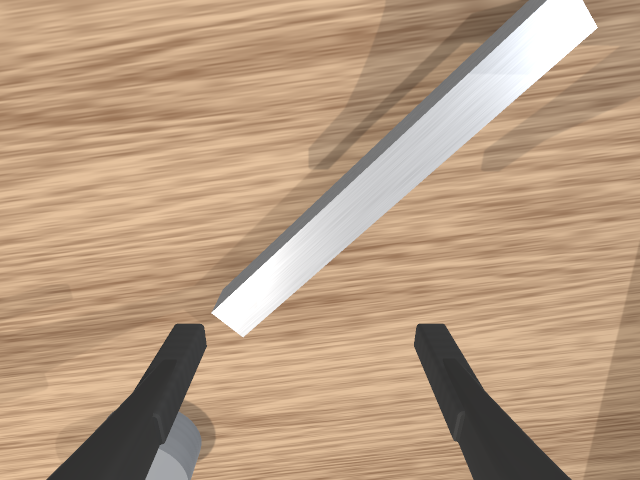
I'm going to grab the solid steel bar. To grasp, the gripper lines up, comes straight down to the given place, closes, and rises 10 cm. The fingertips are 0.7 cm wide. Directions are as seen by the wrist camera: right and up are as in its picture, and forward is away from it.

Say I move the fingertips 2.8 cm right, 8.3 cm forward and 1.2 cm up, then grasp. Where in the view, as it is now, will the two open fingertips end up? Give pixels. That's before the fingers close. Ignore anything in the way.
(303, 274) and (422, 274)

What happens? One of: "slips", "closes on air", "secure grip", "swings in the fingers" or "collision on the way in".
collision on the way in

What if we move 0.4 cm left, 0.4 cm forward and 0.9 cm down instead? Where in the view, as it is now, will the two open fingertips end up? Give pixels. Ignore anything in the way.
(198, 359) and (400, 358)

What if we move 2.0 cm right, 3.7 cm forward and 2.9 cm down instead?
(280, 379) and (436, 379)

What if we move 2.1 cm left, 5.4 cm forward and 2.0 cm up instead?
(199, 263) and (339, 263)

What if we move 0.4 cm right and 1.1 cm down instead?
(219, 368) and (427, 367)

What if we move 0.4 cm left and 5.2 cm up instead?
(191, 174) and (401, 176)

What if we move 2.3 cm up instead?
(206, 264) and (414, 264)

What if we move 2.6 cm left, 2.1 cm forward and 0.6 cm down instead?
(157, 334) and (333, 334)
